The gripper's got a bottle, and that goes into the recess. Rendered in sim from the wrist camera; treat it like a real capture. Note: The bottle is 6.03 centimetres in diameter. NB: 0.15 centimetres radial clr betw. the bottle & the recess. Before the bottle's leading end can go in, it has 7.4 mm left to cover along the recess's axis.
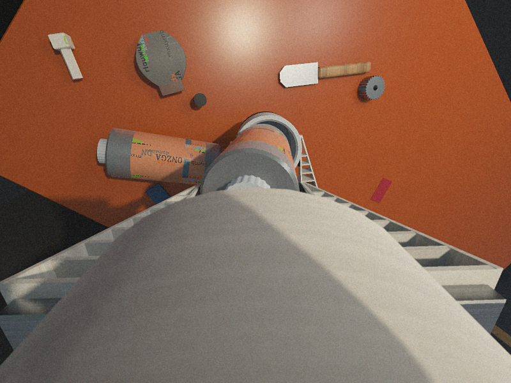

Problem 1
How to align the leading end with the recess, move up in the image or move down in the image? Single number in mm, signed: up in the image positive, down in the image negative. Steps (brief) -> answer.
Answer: Leading end at (262, 152), recess at (268, 150)
Gap along the axis ≈ 7.4 mm
Pushed straight in, it lands at (261, 150)
Its miss has a component of 0.0 px down in the image
Scale that way ≈ 0.89 px/mm
Offset = 0.0 / 0.89 = 0.0 mm
Answer: 0.0
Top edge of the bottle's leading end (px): (262, 125)
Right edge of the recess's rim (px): (296, 150)
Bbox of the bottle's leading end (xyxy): [236, 125, 287, 176]
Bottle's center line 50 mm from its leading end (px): (258, 163)
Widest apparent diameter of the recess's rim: 57 px
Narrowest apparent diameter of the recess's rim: 55 px
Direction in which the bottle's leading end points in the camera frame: [0.09, -0.37, 0.93]
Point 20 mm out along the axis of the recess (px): (269, 154)
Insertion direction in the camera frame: [-0.02, -0.38, 0.93]
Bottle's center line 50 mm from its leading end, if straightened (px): (264, 164)
